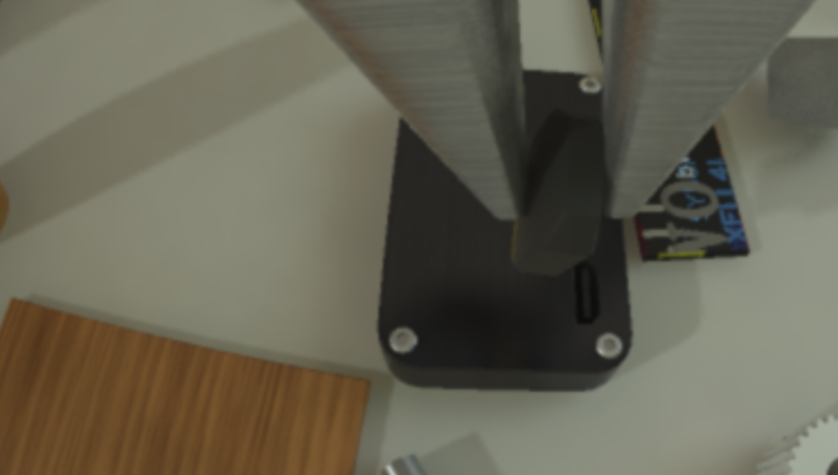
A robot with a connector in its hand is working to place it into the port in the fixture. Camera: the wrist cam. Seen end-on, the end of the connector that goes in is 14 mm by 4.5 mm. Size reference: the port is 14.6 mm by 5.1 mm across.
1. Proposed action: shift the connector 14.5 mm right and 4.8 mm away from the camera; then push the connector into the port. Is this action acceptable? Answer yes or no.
No. Tilt the connector's tail end 13.1° left and 11.5° away from the camera, pivoting on its tip. Roll it 2.8° counterclockwise, as seen from its tail end. Then make that move, and guide it straight in.

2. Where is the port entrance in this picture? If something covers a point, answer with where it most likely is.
[587, 291]

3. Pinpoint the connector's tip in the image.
[526, 224]

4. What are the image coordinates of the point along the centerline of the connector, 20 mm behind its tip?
[562, 189]

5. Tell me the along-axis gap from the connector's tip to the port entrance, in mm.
27.1

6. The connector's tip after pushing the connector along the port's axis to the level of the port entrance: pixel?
[513, 290]

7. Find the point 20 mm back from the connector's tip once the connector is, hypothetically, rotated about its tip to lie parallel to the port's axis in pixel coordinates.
[540, 156]

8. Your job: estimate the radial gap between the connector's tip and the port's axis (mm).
15.2

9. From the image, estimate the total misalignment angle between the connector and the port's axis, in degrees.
17.3
